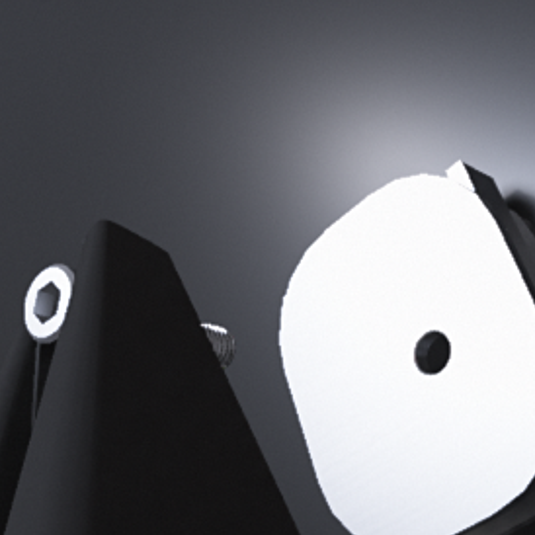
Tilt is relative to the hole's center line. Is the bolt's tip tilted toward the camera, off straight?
No.
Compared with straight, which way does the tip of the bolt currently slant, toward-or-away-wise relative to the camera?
Away from the camera
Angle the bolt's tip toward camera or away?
toward
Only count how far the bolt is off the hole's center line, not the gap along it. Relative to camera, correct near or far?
Far
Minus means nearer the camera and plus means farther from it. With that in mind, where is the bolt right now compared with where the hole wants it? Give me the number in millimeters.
-6.9 mm
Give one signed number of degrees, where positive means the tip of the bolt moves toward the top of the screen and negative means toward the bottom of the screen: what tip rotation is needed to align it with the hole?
2
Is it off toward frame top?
No
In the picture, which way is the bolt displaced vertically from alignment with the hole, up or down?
Down
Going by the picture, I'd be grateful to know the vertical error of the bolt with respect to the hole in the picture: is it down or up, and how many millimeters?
Down, 5.8 mm
